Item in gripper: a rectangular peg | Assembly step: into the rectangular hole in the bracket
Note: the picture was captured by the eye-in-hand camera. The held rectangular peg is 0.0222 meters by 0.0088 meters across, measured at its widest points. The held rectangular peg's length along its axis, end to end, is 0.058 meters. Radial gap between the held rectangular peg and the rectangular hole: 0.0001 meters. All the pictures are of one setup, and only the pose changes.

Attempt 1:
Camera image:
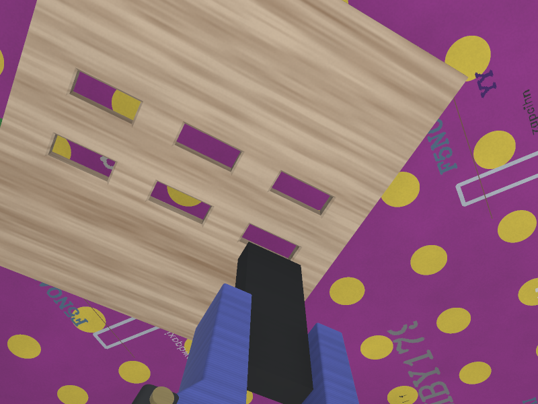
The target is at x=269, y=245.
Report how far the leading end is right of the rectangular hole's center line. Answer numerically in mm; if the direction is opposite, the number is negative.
0.0
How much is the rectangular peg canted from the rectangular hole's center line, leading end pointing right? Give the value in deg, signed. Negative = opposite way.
0.0
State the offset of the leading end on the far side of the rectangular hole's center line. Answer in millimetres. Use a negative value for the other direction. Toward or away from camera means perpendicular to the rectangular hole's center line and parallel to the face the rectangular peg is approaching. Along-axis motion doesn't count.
0.0
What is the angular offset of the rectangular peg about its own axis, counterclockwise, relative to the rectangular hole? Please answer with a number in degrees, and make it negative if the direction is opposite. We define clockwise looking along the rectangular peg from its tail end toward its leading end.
0.0
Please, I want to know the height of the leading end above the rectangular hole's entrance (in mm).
11.6 mm

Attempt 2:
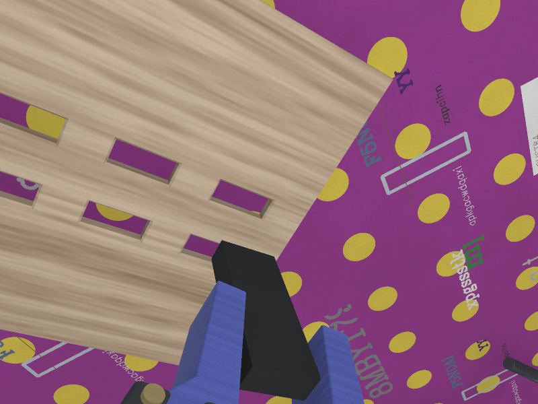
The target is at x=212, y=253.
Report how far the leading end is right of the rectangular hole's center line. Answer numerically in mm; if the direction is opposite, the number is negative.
11.1
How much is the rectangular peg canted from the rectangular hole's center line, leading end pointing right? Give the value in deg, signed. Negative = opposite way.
0.0
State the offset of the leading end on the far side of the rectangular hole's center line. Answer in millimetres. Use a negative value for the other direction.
-3.2
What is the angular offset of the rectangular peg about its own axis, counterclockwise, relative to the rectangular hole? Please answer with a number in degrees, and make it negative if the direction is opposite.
1.1
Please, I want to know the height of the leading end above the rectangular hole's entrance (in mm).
11.9 mm

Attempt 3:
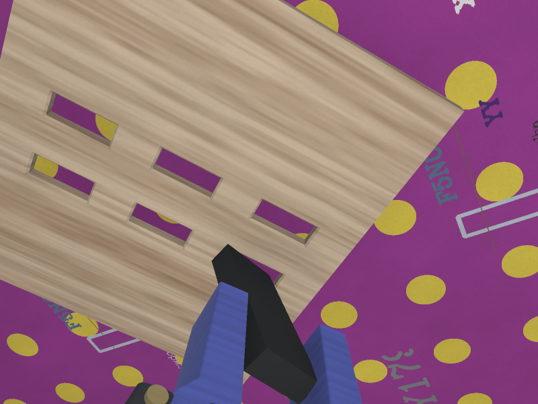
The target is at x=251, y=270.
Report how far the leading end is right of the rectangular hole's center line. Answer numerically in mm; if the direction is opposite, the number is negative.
-4.3
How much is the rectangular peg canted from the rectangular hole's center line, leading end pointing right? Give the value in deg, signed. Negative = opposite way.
-18.1
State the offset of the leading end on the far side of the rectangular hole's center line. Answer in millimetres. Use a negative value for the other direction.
-3.0
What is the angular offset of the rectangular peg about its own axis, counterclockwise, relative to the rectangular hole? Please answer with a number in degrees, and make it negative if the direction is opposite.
-17.7
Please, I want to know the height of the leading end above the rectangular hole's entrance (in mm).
3.3 mm

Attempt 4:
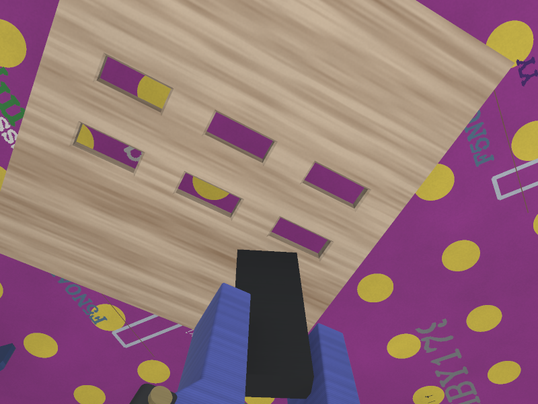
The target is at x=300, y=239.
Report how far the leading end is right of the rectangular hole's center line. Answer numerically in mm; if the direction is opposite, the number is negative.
-13.2
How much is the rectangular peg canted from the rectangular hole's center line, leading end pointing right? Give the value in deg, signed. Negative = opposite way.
-1.6
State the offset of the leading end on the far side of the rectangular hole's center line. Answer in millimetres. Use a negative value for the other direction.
4.3
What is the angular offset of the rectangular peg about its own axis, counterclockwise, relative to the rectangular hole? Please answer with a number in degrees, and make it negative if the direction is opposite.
23.5
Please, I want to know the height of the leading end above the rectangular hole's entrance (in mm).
6.7 mm

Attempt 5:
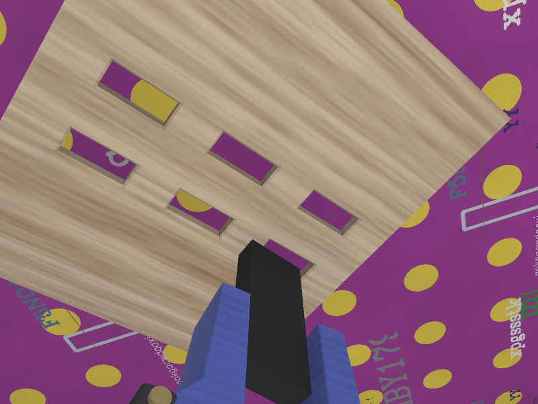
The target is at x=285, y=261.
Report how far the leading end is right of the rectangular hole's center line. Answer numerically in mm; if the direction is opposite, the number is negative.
-6.0
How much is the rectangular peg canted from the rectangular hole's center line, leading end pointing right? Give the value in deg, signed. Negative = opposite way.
6.2
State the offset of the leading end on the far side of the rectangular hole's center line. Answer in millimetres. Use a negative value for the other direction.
-2.9
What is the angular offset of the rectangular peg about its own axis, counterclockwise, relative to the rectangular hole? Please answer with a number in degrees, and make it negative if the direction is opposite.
1.0
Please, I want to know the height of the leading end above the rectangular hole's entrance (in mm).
1.8 mm

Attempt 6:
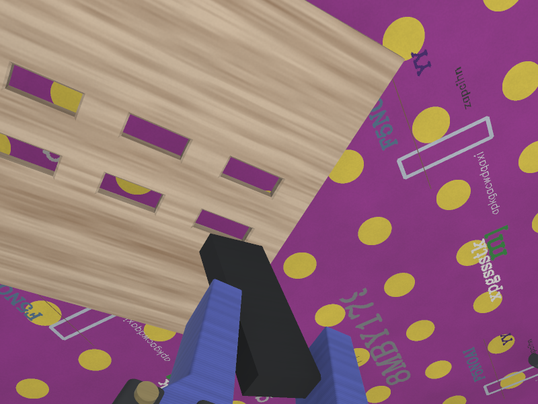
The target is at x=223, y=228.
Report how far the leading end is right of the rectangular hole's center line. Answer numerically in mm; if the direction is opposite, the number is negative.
2.6
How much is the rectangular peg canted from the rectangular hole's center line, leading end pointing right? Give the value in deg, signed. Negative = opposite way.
-10.9
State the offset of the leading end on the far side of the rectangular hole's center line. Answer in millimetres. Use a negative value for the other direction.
-5.1
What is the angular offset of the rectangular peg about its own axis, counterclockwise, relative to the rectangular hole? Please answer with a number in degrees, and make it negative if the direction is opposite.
-1.6
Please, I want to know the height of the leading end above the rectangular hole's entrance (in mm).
20.6 mm

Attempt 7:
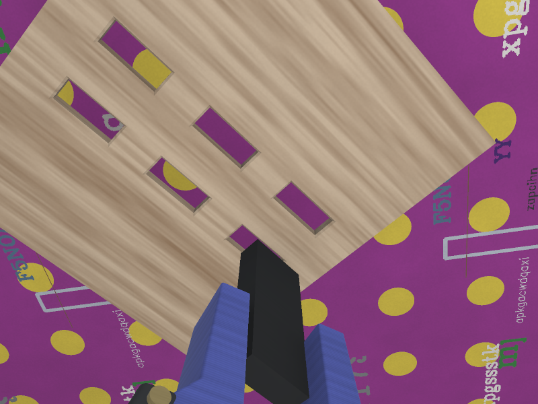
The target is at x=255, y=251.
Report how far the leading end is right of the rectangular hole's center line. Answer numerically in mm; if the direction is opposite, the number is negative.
5.9
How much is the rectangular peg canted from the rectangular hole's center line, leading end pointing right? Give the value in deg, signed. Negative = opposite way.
-0.5
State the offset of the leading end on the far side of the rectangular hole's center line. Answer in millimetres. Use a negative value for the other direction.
1.9
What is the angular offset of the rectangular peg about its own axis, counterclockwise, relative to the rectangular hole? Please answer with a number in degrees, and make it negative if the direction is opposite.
-0.7
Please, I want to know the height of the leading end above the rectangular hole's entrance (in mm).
5.4 mm

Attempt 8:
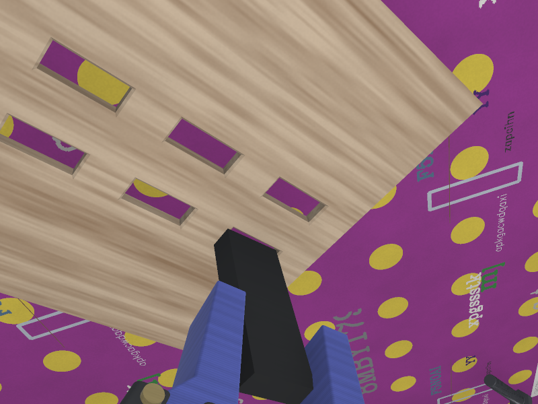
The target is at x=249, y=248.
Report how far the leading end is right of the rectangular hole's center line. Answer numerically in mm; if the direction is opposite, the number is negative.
-1.5
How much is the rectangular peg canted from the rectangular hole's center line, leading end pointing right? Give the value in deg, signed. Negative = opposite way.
0.0
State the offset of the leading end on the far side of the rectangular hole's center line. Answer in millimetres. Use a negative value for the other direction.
-1.3
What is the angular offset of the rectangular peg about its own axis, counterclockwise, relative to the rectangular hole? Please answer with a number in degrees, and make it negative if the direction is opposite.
2.3
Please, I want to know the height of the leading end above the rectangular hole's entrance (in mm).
0.2 mm
